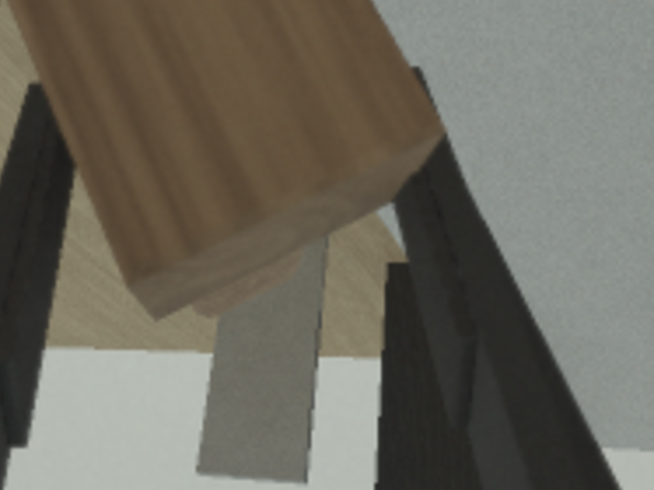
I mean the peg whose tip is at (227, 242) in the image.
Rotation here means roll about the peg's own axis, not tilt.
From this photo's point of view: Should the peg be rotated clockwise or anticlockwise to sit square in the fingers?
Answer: Clockwise
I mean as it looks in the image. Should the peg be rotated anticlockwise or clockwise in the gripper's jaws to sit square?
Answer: Clockwise
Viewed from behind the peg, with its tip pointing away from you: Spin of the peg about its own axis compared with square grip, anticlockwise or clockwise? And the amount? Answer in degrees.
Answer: Anticlockwise, 23 degrees
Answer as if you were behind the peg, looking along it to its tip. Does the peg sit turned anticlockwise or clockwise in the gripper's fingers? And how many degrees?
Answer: Anticlockwise, 23 degrees
